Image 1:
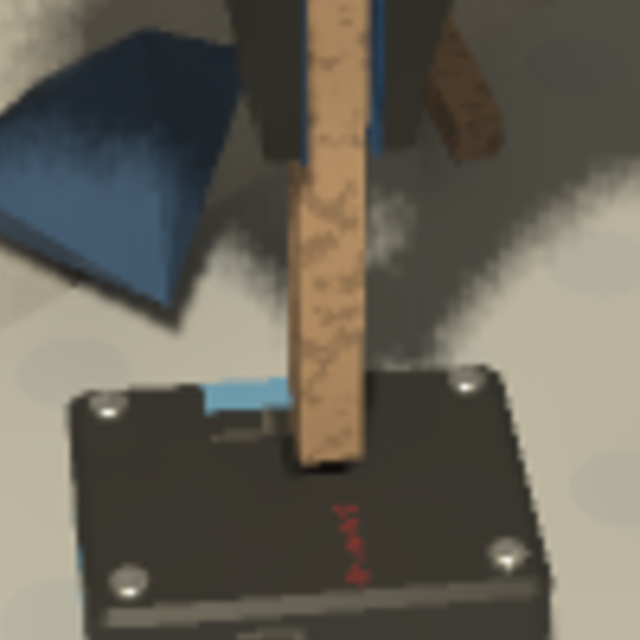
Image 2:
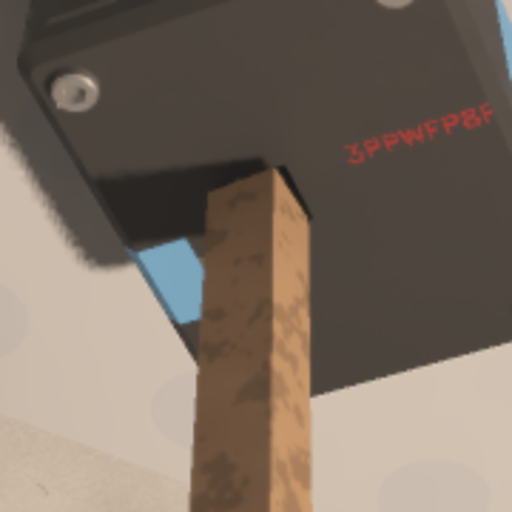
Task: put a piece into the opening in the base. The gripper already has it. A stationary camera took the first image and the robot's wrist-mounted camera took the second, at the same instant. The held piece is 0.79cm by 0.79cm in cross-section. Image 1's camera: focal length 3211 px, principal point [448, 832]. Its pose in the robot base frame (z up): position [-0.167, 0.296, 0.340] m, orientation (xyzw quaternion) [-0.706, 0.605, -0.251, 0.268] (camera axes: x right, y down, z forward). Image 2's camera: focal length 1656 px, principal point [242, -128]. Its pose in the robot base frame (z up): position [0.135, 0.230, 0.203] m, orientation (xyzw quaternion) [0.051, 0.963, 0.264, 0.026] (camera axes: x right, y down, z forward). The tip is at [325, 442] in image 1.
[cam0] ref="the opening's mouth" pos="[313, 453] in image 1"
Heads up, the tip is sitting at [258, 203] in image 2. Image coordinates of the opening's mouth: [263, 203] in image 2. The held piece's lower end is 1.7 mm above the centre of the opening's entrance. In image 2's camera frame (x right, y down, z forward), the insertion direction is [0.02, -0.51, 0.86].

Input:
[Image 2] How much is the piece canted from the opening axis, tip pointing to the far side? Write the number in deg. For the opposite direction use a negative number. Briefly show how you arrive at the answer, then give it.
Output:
Tip at [258, 203]
30 mm back along its center line: [253, 430]
If it were straight, that would be at [253, 430]
The difference has a component of 0.0 px to the far side
At about 7.62 px/mm, that's 0.0 / 7.62 = 0.0 mm
Its tail end leans asin(0.0 / 30) = 0° that way
Final answer: 0
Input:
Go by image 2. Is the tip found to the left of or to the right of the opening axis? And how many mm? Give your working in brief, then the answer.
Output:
Tip at [258, 203], opening at [263, 203]
Gap along the axis ≈ 1.7 mm
Pushed straight in, it lands at [258, 193]
Its miss has a component of 5.8 px left
Scale that way ≈ 9.32 px/mm
Offset = 5.8 / 9.32 = 0.6 mm
Final answer: left, 0.6 mm
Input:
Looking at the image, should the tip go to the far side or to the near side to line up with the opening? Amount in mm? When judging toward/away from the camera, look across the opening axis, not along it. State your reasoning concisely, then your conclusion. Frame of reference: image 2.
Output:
Image 2: tip at [258, 203], opening at [263, 203]
Image 1: tip at [325, 442], opening at [313, 453]
Let g be the gap along the axis, d the offset away from image 2's camera, and s the offset to the right in image 2
s ≈ -0.6 mm
In image 2 it looks 0.1 mm out along the axis: 0.67 g + 0.74 d = 0.1
In image 1 it looks 1.5 mm across the axis (right is positive): -0.96 d - 0.29 s = 1.5
Solving: g = 1.7 mm, d = -1.4 mm
Final answer: far side, 1.4 mm
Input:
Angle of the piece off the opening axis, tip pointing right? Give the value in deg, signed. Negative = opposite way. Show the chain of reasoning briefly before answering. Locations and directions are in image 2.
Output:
Tip at [258, 203]
30 mm back along its center line: [253, 430]
If it were straight, that would be at [253, 430]
The difference has a component of 0.0 px left
At about 11.03 px/mm, that's 0.0 / 11.03 = 0.0 mm
Its tail end leans asin(0.0 / 30) = 0° that way
Final answer: 0
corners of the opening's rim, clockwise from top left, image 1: [279, 435], [340, 431], [348, 471], [286, 475]
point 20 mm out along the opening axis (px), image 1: [314, 330]
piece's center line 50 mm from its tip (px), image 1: [326, 116]
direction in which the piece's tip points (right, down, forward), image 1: [-0.03, 0.68, 0.73]
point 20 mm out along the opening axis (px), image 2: [261, 344]
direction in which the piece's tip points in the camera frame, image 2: [0.02, -0.51, 0.86]
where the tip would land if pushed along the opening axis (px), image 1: [325, 452]
